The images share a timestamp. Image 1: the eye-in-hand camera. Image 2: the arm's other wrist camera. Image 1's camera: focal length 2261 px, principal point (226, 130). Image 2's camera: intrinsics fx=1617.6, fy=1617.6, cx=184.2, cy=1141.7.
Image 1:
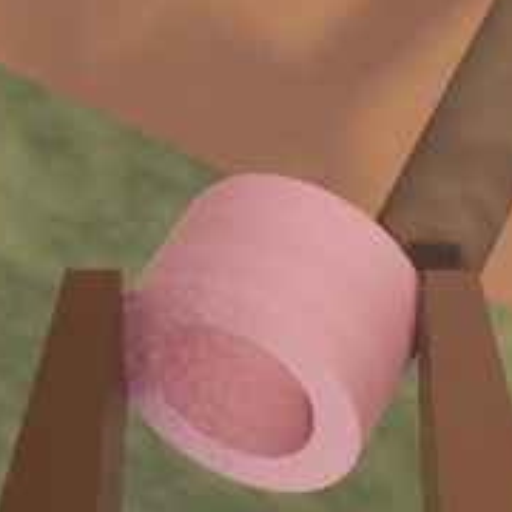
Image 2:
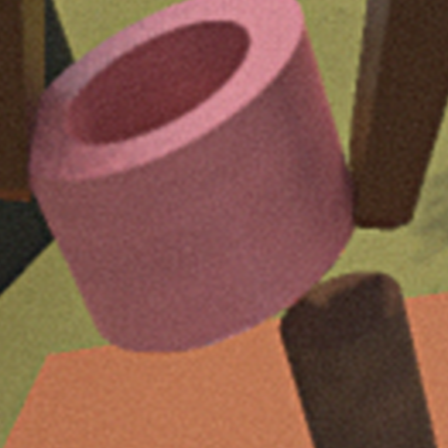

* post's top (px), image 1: (419, 264)
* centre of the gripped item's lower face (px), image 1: (306, 275)
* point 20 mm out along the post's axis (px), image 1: (304, 488)
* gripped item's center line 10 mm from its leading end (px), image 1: (238, 381)
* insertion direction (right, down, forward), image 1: [0.40, -0.63, 0.67]
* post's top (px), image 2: (339, 310)
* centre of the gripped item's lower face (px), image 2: (223, 263)
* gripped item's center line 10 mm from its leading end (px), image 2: (161, 98)
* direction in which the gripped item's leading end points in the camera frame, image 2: [0.37, 0.51, 0.78]
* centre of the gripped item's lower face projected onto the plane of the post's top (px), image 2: (245, 330)
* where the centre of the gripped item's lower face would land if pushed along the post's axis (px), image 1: (331, 229)

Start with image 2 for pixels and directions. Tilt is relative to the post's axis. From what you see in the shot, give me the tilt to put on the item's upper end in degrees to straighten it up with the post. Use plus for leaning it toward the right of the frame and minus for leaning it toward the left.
3°

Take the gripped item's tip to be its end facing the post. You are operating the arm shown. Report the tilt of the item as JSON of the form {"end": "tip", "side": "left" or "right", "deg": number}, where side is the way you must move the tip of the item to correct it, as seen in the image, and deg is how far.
{"end": "tip", "side": "left", "deg": 3}

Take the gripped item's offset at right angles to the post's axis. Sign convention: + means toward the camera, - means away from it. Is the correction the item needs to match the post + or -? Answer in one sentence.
The correction is +.

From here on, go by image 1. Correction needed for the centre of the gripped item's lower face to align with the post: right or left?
right
